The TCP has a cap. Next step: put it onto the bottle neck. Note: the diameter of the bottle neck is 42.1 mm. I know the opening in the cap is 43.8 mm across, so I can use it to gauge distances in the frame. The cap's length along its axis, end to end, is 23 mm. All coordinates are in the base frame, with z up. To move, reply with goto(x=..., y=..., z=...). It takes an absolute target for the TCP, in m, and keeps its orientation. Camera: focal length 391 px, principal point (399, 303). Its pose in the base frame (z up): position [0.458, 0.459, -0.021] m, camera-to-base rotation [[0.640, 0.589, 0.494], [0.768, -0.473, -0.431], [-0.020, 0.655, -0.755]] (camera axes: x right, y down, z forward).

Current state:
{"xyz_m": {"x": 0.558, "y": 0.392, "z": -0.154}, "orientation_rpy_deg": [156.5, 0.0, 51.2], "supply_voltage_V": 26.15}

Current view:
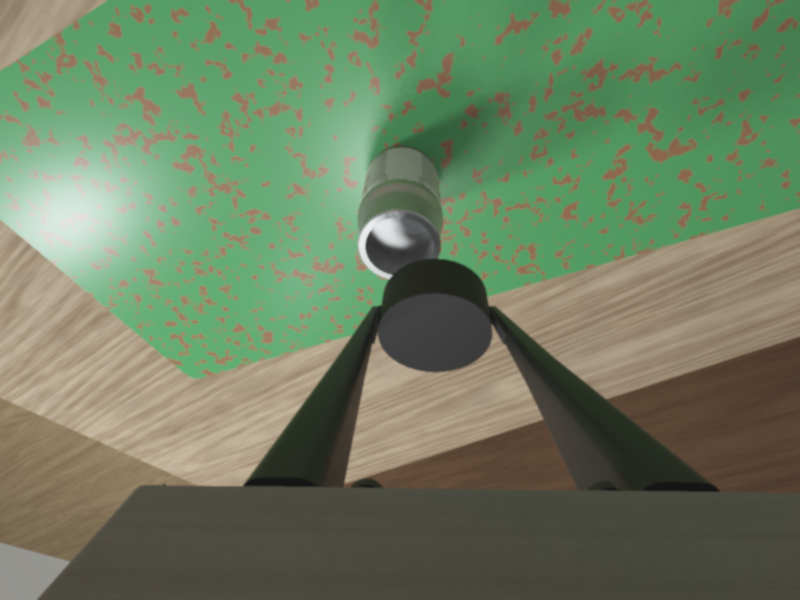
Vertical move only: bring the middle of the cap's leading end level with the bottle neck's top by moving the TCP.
goto(x=0.558, y=0.392, z=-0.183)
